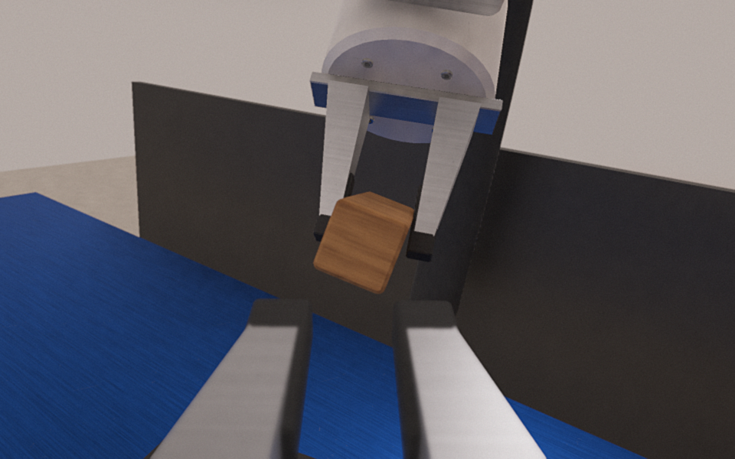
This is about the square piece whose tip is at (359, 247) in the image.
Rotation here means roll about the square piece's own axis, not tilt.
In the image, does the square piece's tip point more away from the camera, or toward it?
toward
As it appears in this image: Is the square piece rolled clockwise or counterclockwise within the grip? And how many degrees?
clockwise, 12°
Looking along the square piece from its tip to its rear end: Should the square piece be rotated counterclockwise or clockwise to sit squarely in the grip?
counterclockwise
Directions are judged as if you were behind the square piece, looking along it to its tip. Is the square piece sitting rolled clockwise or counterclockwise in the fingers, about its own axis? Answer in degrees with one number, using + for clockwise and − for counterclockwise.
-12
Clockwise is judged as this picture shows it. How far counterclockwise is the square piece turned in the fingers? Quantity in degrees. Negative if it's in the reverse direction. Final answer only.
-12
